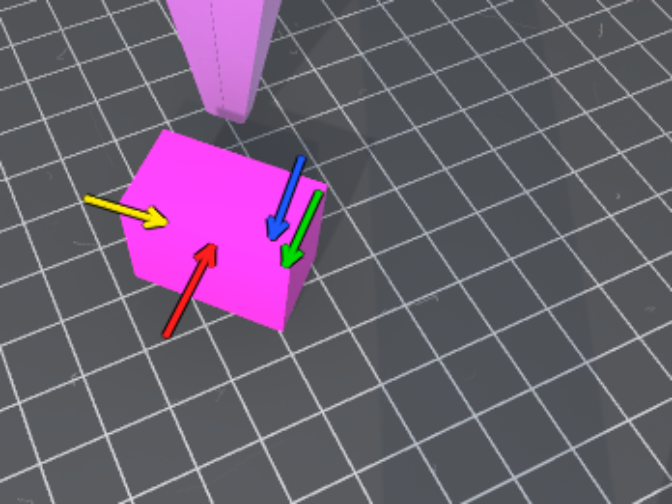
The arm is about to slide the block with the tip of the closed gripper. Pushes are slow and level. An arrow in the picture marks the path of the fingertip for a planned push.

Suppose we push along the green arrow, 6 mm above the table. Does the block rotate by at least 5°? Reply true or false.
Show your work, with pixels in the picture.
The push goes from (318, 192) to (286, 264).
In the picture, it goes mostly down.
The center of mass is at (224, 233). Projected to the push's height, it's at (225, 257).
The push's line passes right of the center of mass.
Pushing down, right of the center of mass, turns it clockwise.
Answer: true
